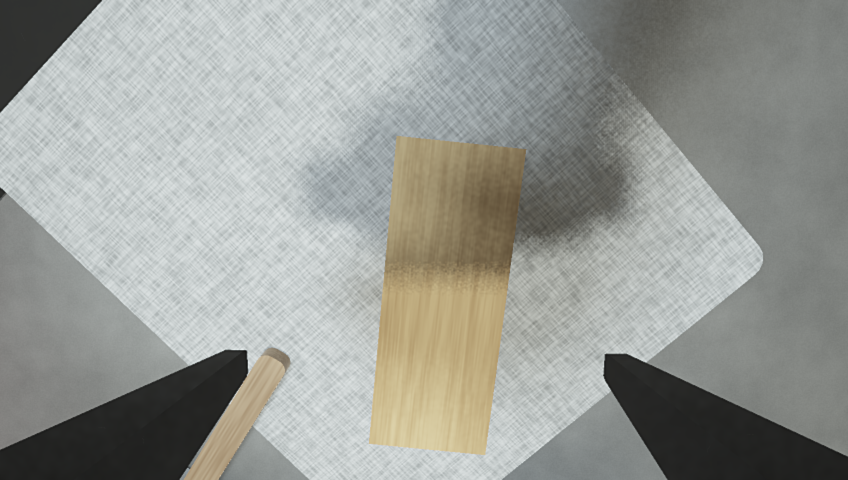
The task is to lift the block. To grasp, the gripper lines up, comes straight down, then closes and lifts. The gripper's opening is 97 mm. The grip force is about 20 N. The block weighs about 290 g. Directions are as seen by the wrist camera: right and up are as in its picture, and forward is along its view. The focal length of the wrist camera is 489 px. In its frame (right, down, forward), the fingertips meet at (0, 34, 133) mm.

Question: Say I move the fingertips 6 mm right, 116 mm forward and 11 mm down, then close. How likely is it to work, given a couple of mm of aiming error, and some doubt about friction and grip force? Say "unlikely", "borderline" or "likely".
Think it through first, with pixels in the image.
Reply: Open fingertips: (341, 326) and (531, 328)
Their height above the table: 46 mm
Way in: clear.
The fingers overlap it by 3 mm from their tips.
Width at the pads: 62 mm
Once gripped, the pads press on it about 5° from head-on.
Weight: about 290 g
Center of mass: (441, 291), 14 mm horizontally from the middle of where it's gripped
The pads can hold that.
Answer: likely
